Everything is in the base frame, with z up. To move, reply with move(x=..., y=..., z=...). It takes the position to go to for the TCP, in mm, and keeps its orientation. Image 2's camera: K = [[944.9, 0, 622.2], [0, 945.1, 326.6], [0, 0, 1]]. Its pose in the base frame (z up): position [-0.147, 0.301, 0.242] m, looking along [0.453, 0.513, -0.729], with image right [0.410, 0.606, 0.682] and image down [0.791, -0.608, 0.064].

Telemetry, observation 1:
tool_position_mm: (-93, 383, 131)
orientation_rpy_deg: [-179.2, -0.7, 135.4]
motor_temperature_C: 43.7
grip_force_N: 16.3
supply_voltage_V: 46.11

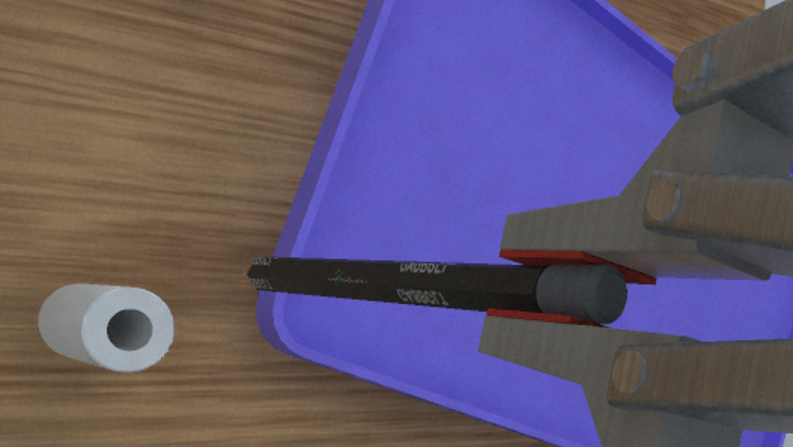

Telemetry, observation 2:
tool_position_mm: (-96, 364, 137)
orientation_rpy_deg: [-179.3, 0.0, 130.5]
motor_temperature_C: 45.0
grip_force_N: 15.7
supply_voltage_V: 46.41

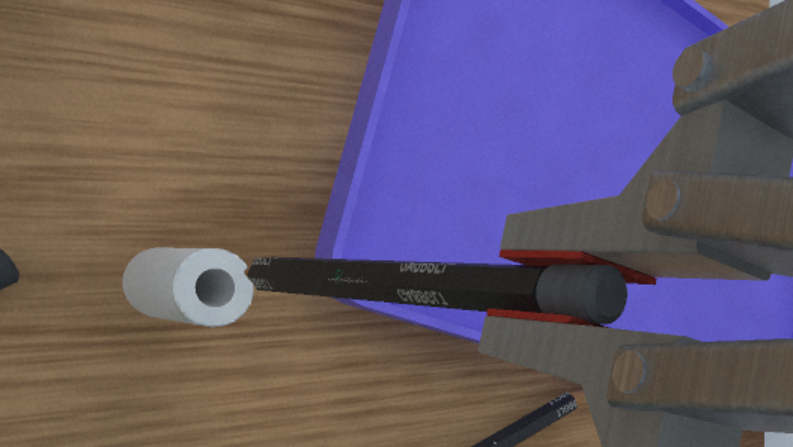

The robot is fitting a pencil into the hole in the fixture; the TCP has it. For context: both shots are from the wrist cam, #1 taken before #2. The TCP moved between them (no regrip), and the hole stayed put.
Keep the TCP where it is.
move(x=-96, y=364, z=137)
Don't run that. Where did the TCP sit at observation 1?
(-93, 383, 131)
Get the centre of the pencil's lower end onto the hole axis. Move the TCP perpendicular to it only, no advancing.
move(x=-95, y=360, z=137)
